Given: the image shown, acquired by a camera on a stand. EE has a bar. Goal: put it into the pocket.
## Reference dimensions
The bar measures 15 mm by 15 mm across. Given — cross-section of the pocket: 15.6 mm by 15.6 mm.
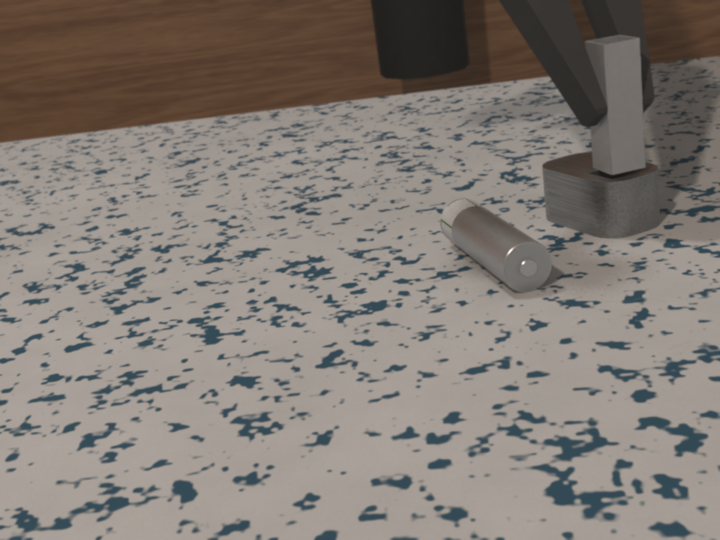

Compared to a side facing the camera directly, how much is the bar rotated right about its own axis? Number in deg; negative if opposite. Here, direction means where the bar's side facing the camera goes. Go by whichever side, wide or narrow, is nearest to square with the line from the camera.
+30
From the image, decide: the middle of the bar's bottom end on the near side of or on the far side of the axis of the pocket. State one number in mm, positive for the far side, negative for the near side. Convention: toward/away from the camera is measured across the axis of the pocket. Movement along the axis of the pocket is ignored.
-4.2
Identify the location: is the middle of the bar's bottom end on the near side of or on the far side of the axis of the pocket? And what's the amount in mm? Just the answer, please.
Near side, 4.2 mm
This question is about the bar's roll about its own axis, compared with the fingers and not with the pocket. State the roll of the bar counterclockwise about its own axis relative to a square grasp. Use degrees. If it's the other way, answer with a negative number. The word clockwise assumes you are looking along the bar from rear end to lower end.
0
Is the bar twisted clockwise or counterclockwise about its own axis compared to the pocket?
Clockwise
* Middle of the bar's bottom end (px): (619, 167)
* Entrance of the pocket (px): (614, 170)
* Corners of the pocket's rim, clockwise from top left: (586, 171), (617, 162), (644, 168), (612, 178)
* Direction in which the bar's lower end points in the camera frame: [0.13, 0.93, 0.33]
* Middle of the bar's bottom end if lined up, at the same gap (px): (614, 164)
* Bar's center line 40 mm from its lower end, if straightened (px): (613, 63)
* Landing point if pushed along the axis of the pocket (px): (619, 172)
